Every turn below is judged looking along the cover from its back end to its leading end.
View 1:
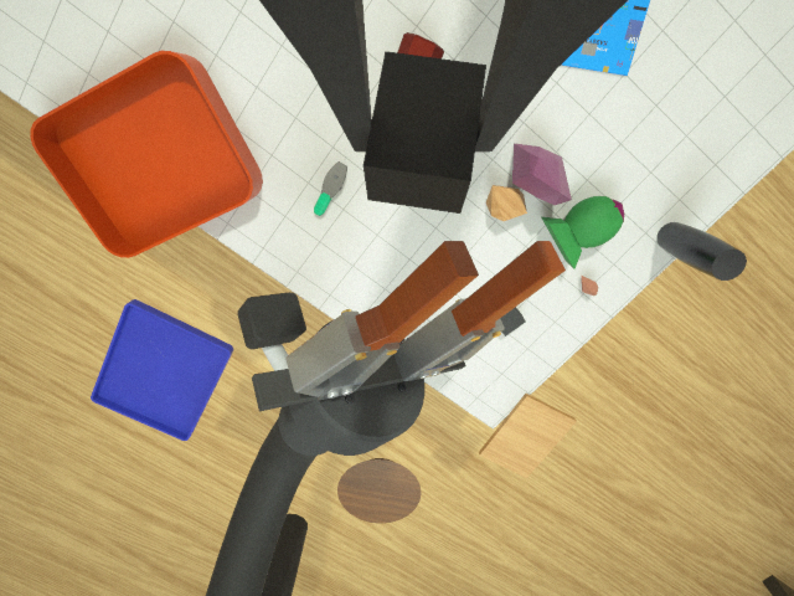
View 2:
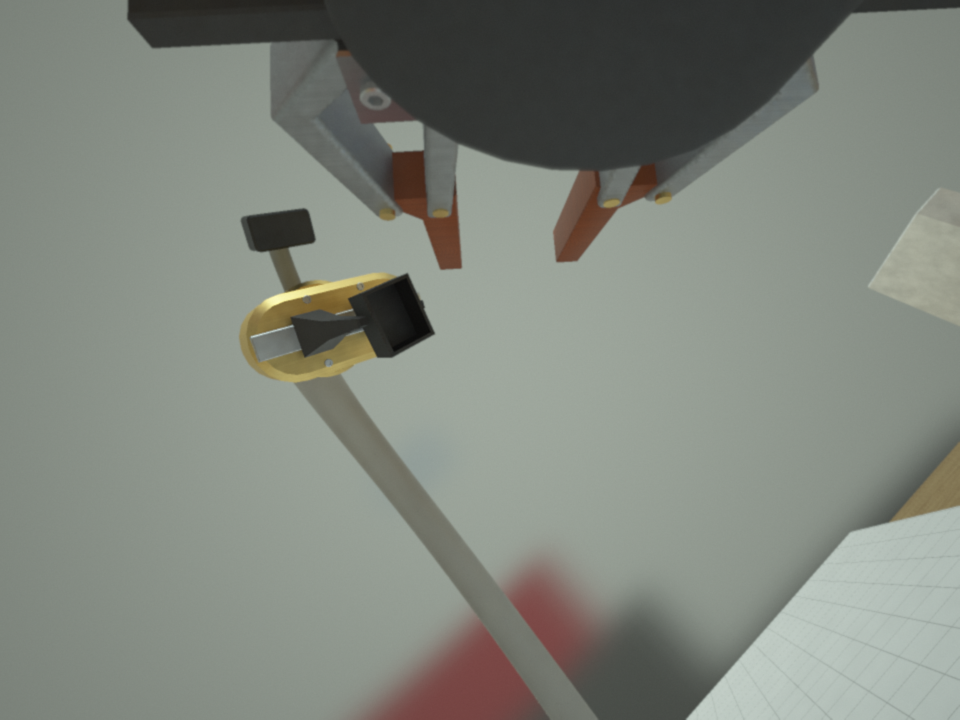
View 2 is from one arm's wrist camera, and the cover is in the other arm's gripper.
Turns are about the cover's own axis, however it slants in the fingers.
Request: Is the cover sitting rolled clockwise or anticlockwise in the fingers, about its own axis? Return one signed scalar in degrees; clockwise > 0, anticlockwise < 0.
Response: 9
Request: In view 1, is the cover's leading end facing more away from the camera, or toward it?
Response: Away
